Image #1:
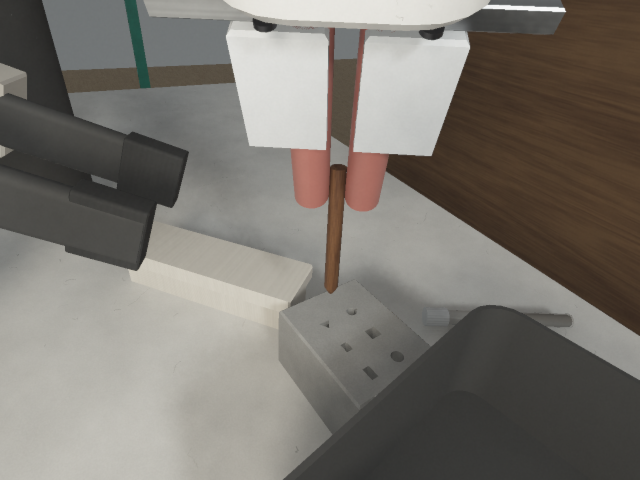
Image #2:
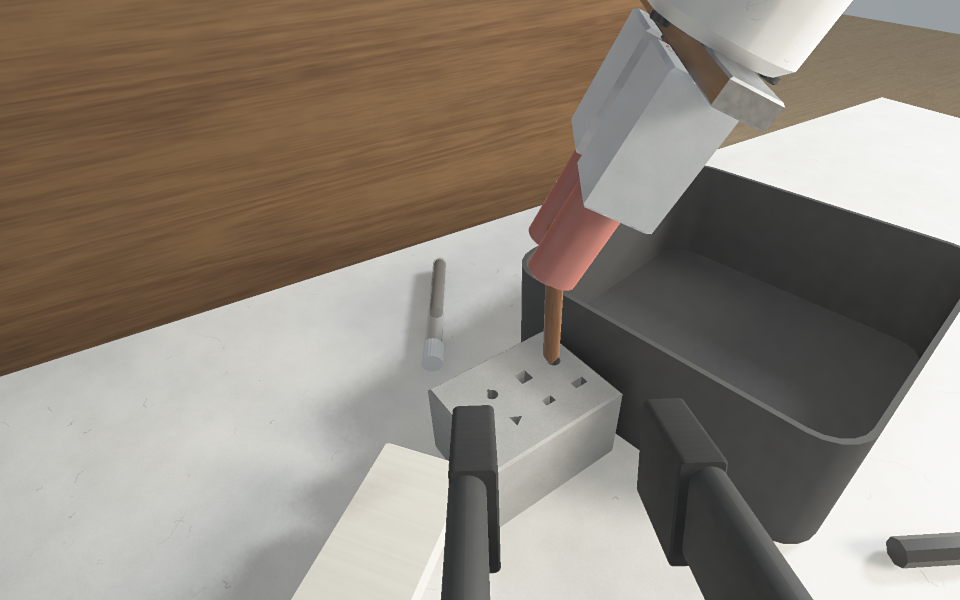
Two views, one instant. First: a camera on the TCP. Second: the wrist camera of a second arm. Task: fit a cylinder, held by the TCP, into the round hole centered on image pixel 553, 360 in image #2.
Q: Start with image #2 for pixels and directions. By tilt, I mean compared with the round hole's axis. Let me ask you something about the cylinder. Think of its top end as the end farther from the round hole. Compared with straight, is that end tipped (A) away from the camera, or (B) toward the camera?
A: B

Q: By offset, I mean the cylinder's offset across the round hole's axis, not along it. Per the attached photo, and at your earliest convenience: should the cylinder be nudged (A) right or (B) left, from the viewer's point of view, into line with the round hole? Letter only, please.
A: A

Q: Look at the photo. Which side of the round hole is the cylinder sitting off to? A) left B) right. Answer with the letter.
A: A

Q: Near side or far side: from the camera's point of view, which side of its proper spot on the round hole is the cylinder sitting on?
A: Near side

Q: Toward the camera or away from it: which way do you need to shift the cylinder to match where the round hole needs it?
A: Away
